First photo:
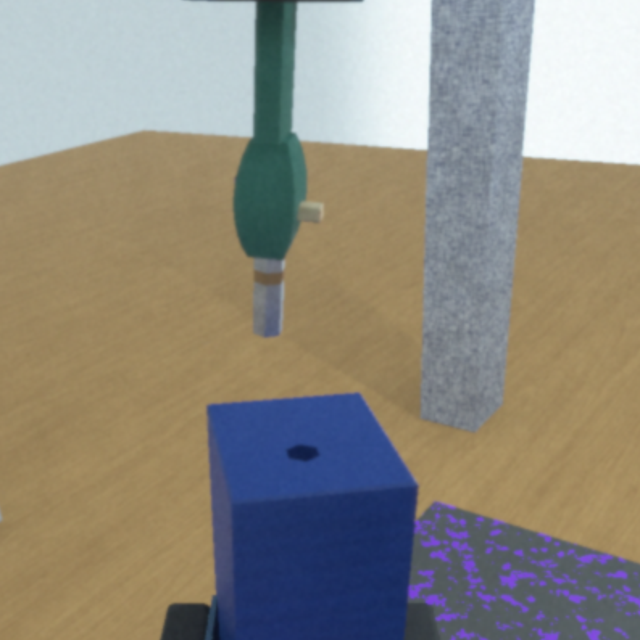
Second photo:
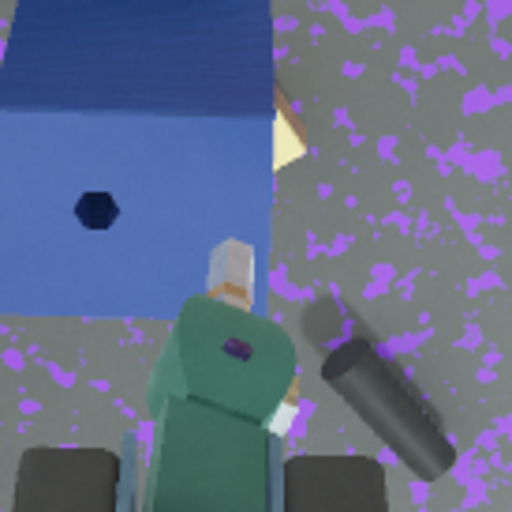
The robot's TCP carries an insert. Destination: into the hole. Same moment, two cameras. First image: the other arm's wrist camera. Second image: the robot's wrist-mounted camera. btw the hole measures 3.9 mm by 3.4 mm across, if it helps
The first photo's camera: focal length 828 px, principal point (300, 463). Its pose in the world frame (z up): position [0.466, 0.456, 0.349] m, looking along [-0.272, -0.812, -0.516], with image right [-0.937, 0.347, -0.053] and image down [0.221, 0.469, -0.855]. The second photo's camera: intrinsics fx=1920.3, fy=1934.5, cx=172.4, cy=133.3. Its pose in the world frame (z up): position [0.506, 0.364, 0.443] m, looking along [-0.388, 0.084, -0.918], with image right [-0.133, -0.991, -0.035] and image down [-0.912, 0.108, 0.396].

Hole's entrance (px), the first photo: (302, 452)
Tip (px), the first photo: (267, 331)
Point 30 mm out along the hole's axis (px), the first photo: (307, 160)
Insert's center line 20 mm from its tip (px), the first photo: (273, 145)
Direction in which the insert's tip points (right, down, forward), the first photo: [-0.05, 0.84, 0.54]
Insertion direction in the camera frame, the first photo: [-0.01, 0.87, 0.50]
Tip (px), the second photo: (233, 256)
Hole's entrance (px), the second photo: (96, 210)
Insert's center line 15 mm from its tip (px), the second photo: (221, 374)
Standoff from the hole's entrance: 10 mm
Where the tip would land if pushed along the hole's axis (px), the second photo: (233, 193)
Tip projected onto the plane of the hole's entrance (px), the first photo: (268, 410)

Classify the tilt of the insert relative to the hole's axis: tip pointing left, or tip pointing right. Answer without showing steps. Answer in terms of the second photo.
Right

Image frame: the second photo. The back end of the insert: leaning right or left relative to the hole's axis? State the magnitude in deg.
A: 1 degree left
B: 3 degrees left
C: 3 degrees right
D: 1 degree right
B

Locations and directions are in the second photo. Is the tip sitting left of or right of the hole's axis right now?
Right

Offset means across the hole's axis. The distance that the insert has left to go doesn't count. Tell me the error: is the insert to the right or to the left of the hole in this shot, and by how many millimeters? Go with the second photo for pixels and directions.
To the right, 11 millimeters

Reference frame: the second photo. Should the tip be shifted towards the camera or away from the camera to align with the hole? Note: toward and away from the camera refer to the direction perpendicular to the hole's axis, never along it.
Away

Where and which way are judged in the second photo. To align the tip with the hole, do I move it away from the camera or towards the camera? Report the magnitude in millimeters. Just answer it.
2 mm away

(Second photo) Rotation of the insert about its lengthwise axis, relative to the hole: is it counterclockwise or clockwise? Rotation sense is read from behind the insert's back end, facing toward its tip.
Clockwise

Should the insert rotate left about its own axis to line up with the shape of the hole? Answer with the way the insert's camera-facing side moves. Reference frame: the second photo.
Yes

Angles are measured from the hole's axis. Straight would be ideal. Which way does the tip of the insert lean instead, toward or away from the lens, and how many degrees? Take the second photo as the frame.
Toward the lens, 2°

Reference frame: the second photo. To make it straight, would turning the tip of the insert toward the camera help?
No

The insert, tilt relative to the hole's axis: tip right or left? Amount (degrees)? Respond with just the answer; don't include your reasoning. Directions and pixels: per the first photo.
2 degrees left

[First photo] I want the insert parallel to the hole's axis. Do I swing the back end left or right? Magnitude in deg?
2 degrees left
